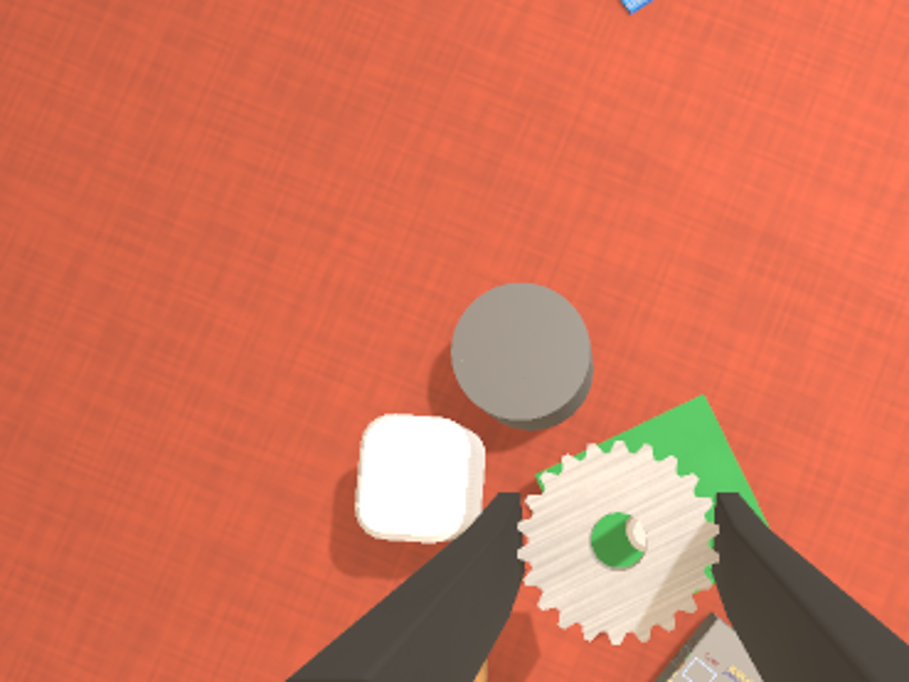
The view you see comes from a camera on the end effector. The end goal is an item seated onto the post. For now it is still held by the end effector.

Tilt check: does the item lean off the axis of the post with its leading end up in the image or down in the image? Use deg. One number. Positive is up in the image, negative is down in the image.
0.0
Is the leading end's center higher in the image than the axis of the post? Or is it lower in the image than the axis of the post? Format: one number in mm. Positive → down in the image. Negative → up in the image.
0
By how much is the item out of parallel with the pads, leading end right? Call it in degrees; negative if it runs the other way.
1.3
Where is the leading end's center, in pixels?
(618, 540)
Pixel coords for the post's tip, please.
(647, 532)
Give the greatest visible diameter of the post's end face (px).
29 px
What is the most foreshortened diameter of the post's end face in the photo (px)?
28 px
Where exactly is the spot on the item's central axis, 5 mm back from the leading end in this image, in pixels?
(618, 541)
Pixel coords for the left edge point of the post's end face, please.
(633, 532)
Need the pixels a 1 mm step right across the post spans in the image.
3.1
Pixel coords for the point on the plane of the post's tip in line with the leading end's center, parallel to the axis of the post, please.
(618, 533)
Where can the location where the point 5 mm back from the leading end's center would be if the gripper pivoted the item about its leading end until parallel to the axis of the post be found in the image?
(618, 541)
